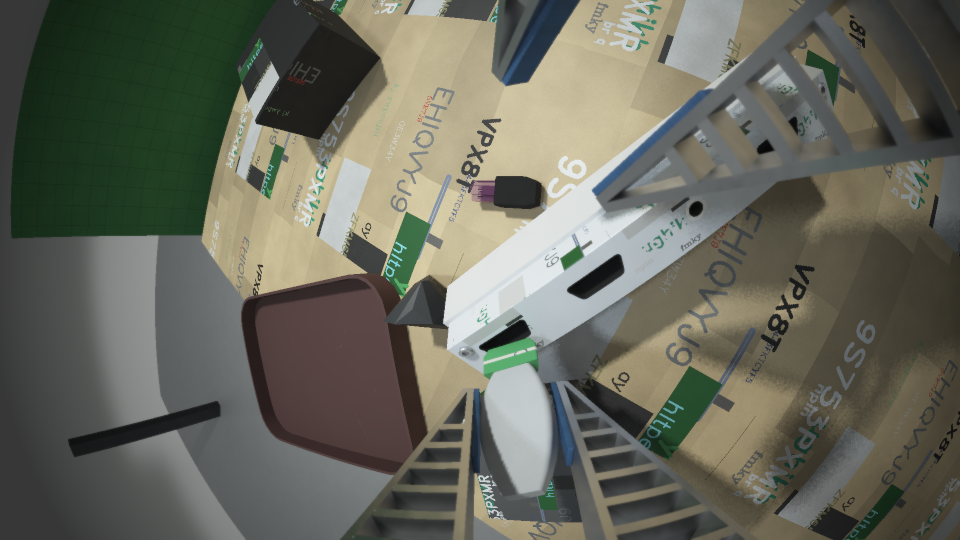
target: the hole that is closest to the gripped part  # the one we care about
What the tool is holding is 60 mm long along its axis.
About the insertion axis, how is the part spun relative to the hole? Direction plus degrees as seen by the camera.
CW 19.2°
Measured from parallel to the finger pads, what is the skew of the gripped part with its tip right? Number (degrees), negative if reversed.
0.0
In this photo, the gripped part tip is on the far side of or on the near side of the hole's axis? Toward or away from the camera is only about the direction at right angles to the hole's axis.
Far side
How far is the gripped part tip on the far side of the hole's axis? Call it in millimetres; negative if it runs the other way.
2.9
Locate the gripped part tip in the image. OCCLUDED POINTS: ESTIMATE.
(511, 348)
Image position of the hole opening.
(506, 339)
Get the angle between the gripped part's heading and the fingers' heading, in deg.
17.3
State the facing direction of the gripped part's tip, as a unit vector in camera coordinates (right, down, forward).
[-0.01, -0.58, 0.81]
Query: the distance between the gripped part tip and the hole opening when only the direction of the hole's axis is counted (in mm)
2.6
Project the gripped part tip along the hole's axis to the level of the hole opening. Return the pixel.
(510, 344)
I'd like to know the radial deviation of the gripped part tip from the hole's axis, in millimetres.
3.3
